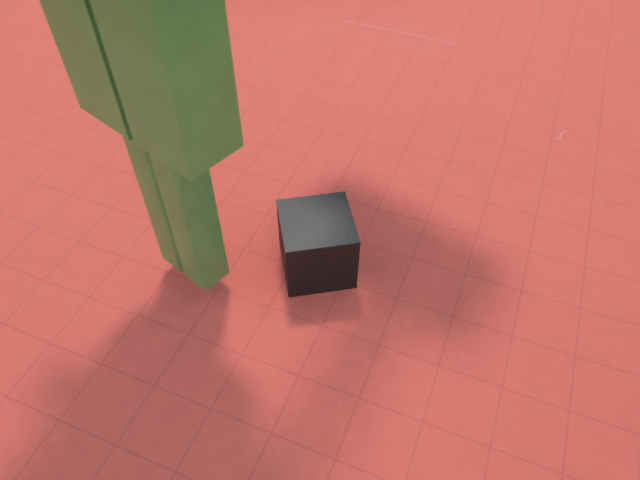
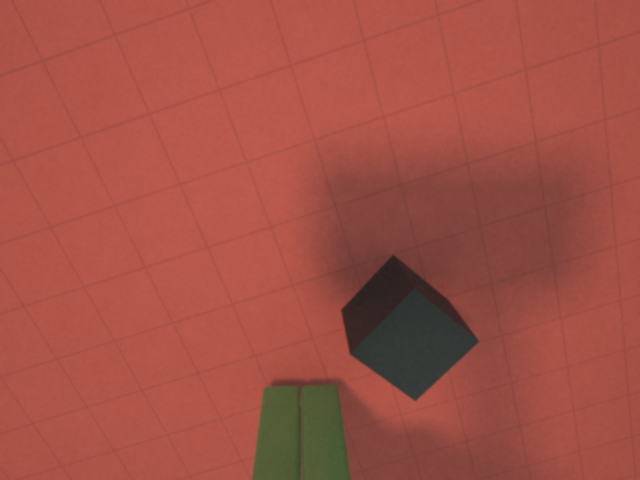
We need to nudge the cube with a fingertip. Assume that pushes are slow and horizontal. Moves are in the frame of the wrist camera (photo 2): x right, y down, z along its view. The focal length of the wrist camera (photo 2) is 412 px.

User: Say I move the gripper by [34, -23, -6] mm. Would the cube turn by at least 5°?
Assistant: Yes

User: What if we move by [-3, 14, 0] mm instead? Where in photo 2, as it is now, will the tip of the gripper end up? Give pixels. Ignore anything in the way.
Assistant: [291, 445]
